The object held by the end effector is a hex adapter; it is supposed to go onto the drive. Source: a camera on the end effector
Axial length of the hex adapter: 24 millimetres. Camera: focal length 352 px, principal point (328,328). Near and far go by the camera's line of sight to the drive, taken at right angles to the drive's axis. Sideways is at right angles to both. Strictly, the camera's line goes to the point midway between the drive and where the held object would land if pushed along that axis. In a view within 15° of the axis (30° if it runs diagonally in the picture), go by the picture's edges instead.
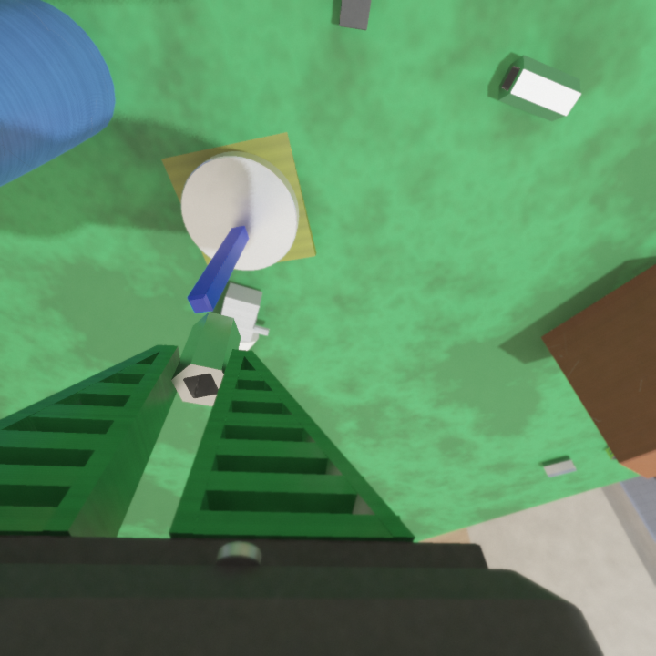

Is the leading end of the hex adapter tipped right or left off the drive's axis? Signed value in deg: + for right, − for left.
-4
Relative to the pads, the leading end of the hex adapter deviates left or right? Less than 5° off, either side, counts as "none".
none
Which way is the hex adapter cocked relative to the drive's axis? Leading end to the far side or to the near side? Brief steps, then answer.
If it were straight, the hex adapter would be seen about 42° from end-on
It's seen about 35° from end-on
Its tail end leans 42 - 35 = 7° to the near side, so its leading end points to the far side
So: Far side
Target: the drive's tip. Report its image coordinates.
(199,305)
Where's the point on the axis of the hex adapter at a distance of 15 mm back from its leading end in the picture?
(208,363)
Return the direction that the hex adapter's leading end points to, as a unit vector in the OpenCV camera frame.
[-0.10, -0.55, 0.83]
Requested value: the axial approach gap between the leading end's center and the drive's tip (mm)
9.9 mm
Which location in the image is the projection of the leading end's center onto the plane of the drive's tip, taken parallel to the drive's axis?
(226,311)
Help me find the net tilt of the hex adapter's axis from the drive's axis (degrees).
8°
